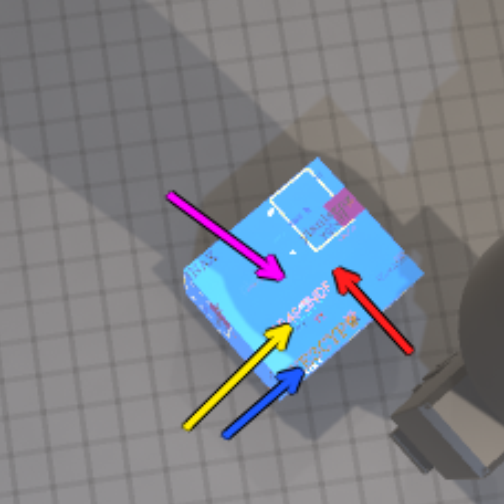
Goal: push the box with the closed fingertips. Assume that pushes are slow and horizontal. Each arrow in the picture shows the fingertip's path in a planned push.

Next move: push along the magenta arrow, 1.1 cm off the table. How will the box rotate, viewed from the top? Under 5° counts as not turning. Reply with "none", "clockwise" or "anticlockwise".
none

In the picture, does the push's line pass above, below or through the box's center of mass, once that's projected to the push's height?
Through it

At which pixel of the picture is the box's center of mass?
(298, 284)

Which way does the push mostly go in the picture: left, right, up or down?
right

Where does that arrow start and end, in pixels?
From (170, 196) to (279, 275)
